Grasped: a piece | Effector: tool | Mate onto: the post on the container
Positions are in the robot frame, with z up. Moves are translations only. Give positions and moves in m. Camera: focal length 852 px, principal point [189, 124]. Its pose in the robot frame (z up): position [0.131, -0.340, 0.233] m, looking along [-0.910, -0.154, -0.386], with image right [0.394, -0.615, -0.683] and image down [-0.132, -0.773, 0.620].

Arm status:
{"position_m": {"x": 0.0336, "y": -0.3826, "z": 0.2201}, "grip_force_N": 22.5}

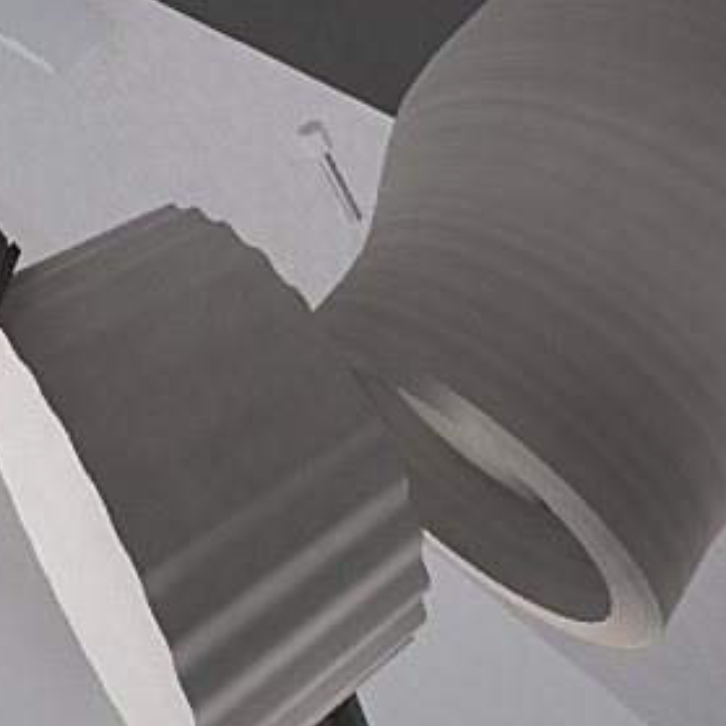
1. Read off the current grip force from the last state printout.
22.5 N

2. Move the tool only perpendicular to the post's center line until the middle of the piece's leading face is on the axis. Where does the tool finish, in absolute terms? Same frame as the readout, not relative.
{"x": 0.0445, "y": -0.4001, "z": 0.2201}
